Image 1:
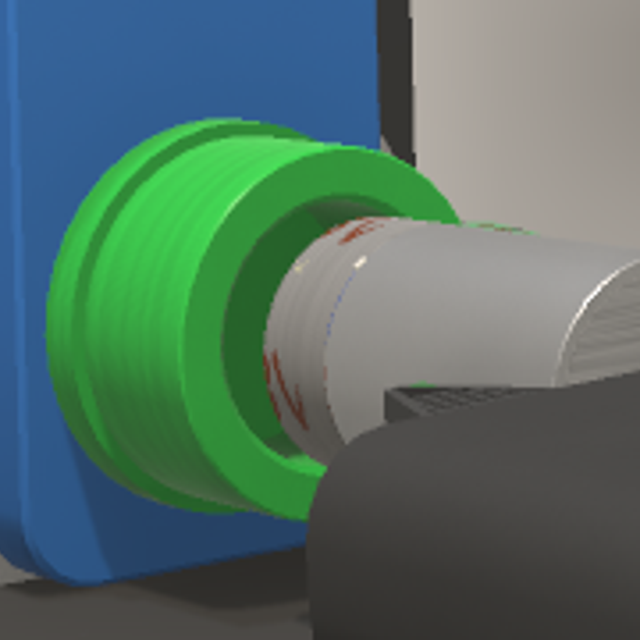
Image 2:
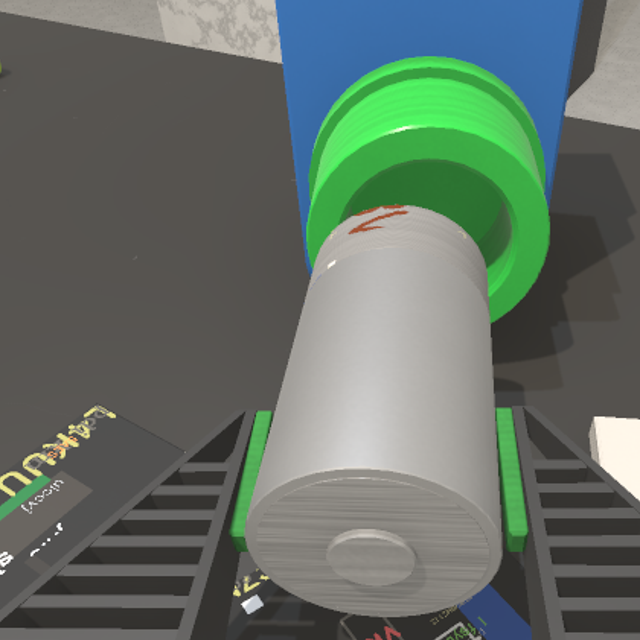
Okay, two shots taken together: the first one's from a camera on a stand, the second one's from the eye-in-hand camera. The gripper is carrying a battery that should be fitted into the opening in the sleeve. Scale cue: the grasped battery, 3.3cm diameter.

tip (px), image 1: [371, 344]
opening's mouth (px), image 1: [338, 334]
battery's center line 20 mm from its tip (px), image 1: [461, 360]
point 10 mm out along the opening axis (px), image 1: [383, 342]
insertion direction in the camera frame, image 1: [-0.65, 0.01, 0.76]
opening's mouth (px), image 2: [426, 246]
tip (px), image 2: [400, 284]
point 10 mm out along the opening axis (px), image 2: [427, 274]
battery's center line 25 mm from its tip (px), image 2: [391, 370]
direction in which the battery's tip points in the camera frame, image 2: [0.08, -0.71, 0.70]
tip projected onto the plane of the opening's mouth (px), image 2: [401, 243]
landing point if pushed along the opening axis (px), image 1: [305, 333]
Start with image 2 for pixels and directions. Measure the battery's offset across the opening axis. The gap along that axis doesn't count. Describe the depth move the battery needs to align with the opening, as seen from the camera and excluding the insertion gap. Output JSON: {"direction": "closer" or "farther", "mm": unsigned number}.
{"direction": "farther", "mm": 0.8}
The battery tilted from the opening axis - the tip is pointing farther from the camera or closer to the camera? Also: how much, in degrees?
1° farther
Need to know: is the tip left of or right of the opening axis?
left
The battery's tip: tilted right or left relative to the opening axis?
right
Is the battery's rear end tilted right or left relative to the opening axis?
left
